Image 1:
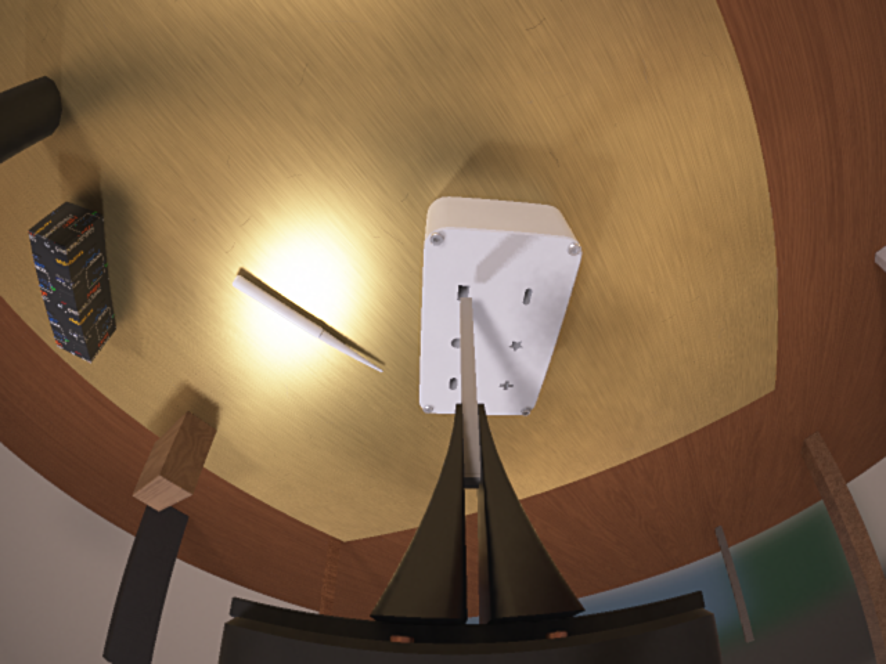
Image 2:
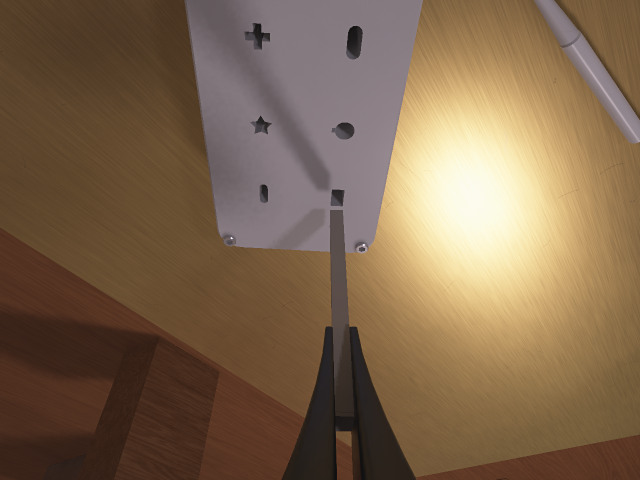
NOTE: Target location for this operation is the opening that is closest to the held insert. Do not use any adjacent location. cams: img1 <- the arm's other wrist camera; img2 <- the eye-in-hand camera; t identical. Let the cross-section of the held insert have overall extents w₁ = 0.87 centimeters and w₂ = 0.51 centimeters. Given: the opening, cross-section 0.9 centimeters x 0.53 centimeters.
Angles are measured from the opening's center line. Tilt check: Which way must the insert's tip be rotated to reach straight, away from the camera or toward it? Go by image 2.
The tip must be rotated 2.3° toward the camera.

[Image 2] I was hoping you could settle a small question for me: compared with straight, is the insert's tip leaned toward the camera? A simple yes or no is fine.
No

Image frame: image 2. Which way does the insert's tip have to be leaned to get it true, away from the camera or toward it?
Toward

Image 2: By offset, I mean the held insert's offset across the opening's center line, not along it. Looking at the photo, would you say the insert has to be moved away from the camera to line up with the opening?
No

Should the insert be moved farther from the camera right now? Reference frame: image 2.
No
